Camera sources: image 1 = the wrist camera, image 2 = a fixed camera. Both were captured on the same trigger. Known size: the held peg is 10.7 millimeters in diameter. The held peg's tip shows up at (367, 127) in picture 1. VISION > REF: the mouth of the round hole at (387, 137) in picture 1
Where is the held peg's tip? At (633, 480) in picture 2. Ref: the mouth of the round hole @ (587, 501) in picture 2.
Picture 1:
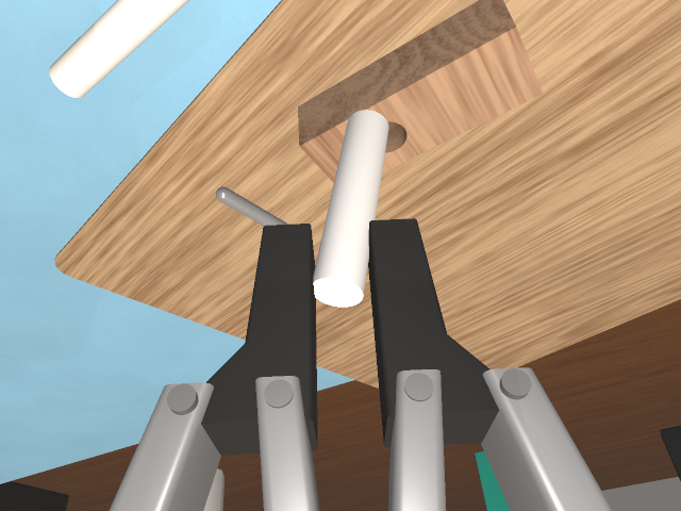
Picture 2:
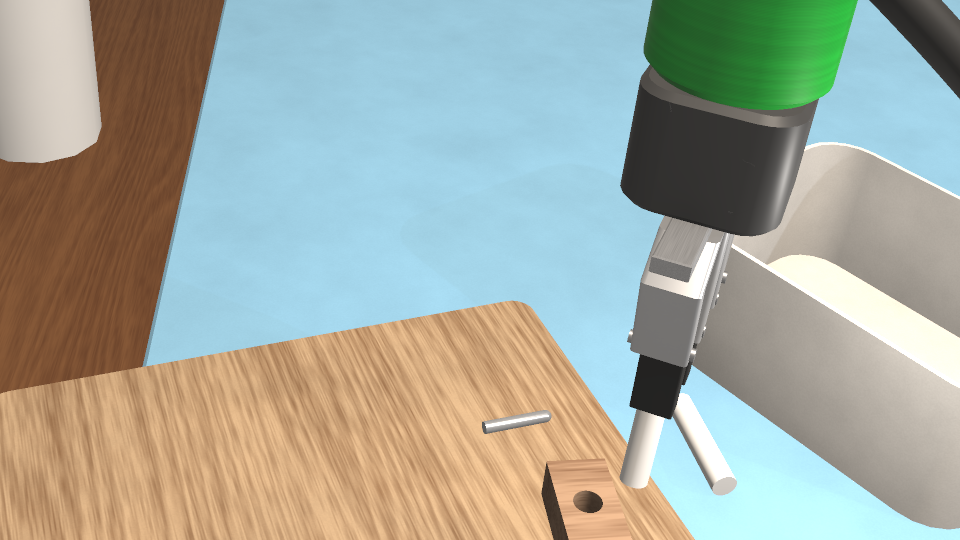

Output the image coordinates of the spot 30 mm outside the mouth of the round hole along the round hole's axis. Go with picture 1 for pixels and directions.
(401, 215)
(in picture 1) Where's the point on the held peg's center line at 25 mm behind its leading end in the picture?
(354, 198)
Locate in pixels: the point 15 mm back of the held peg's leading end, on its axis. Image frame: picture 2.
(642, 446)
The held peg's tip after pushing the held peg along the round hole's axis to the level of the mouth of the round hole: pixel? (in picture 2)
(628, 501)
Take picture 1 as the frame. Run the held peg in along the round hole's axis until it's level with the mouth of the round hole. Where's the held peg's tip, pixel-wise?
(363, 98)
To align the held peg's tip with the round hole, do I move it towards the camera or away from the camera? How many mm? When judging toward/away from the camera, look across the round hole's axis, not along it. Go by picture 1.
15.1 mm away
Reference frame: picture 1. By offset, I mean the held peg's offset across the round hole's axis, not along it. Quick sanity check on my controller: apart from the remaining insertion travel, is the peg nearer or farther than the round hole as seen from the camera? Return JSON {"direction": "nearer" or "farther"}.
{"direction": "nearer"}
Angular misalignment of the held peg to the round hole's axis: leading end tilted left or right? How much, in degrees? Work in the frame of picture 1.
13 degrees right
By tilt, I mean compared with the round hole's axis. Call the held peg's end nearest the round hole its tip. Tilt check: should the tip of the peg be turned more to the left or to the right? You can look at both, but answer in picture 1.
left
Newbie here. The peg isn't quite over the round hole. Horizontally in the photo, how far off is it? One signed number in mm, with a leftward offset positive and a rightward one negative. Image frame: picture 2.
-15.0 mm
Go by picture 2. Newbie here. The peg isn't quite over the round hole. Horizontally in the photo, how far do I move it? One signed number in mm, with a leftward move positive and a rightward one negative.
+15.0 mm
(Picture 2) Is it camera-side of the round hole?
No.
